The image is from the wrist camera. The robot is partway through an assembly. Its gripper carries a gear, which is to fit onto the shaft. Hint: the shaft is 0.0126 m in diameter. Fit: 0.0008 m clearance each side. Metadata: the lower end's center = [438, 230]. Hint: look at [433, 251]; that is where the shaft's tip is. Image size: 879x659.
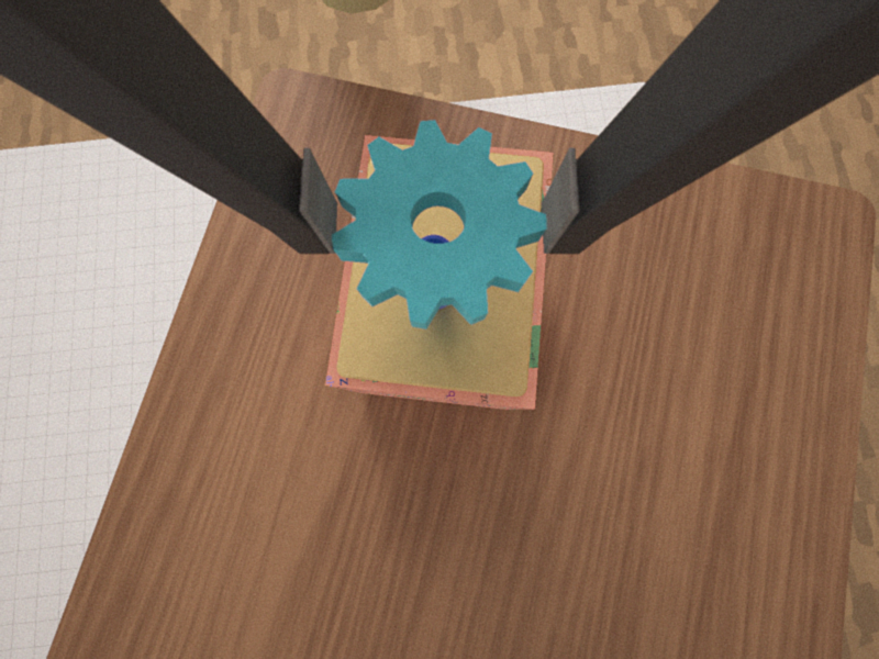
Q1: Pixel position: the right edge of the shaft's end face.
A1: [447, 250]
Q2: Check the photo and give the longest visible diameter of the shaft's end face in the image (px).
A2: 28
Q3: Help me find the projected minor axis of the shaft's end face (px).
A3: 27
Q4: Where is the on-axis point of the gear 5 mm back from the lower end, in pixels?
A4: [438, 223]
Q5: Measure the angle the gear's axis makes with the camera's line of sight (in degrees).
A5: 23
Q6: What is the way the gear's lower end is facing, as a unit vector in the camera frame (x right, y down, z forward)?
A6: [0.00, 0.17, 0.99]
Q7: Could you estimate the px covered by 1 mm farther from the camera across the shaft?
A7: 3.1
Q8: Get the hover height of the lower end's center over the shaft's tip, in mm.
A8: 14.0
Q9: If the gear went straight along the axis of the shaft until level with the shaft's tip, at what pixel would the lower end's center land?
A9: [439, 249]
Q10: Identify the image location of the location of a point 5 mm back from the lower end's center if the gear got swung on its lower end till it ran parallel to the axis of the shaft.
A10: [438, 223]
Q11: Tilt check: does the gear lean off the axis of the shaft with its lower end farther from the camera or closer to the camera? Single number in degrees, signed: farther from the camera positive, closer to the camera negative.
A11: 1
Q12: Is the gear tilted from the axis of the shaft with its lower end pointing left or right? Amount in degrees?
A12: 1° left
